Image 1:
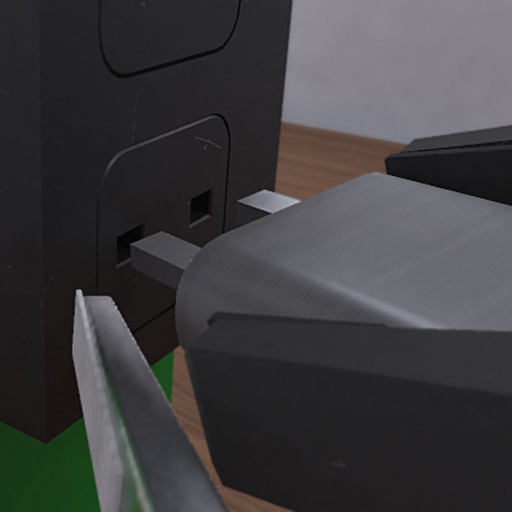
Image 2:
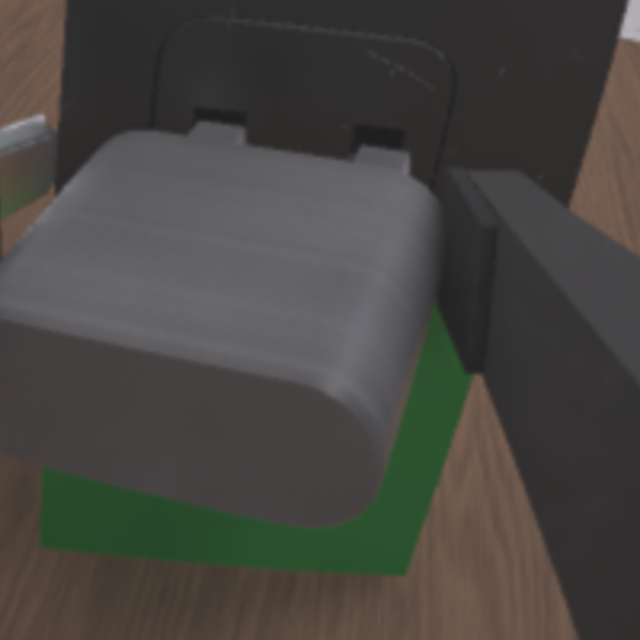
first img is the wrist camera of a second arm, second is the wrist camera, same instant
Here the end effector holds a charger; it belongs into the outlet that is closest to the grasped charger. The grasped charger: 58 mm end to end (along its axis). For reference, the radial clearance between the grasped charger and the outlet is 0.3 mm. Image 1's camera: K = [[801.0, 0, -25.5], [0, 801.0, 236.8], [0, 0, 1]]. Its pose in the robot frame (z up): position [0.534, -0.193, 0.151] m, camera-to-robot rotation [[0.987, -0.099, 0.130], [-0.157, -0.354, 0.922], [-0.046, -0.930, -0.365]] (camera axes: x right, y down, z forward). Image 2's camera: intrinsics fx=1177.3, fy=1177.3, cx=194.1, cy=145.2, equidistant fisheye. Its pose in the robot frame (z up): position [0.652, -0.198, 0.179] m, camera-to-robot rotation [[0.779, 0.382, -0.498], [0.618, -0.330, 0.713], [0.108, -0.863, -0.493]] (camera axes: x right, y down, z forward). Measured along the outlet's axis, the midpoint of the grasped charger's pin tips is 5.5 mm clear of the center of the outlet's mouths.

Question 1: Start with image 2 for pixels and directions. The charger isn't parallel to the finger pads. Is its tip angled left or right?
Right

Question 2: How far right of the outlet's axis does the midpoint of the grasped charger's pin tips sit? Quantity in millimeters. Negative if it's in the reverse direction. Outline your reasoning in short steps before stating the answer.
Tip at (302, 148), outlet at (298, 135)
Gap along the axis ≈ 5.5 mm
Pushed straight in, it lands at (300, 128)
Its miss has a component of 2.7 px right
Scale that way ≈ 7.37 px/mm
Offset = 2.7 / 7.37 = 0.4 mm
So: 0.4

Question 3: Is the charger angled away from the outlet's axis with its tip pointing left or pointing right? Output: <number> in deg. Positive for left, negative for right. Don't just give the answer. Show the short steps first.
Tip at (302, 148)
50 mm back along its center line: (175, 373)
If it were straight, that would be at (332, 406)
The difference has a component of 152.4 px left
At about 10.39 px/mm, that's 152.4 / 10.39 = 14.7 mm
Its tail end leans asin(14.7 / 50) = 17° that way, so its tip points right
So: -17

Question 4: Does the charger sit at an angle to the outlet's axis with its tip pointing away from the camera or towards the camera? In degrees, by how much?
5° away

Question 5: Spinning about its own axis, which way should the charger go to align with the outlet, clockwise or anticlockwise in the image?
It should go clockwise.
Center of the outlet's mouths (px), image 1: (168, 225)
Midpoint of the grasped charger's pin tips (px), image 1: (198, 226)
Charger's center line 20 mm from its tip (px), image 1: (299, 266)
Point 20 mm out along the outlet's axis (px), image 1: (285, 254)
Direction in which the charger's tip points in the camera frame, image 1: [-0.48, -0.29, 0.83]
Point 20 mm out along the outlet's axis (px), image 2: (307, 215)
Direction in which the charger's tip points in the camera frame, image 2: [0.32, -0.43, 0.84]
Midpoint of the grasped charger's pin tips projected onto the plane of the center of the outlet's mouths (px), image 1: (168, 219)
